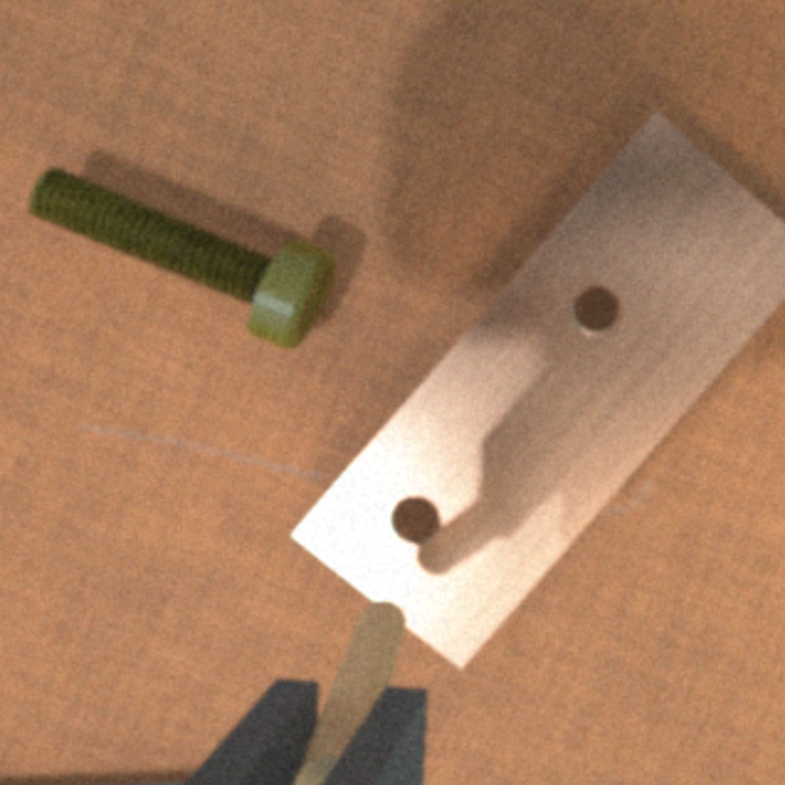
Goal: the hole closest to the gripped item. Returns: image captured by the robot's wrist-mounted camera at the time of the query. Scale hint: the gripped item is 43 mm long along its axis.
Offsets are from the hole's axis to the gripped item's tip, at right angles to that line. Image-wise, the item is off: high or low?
Low

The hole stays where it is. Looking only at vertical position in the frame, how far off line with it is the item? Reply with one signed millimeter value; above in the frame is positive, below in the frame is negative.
-9.7 mm

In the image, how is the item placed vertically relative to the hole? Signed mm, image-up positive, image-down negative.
-9.7 mm

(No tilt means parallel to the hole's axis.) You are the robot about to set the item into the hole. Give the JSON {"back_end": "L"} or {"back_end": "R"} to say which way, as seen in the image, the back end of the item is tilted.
{"back_end": "R"}

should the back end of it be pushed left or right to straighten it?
left

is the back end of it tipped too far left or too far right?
right

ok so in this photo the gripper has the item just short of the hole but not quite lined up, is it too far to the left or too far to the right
too far to the left

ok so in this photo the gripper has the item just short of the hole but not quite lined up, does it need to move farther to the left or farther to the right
farther to the right

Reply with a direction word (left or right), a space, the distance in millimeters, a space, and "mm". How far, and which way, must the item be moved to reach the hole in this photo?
right 1.8 mm
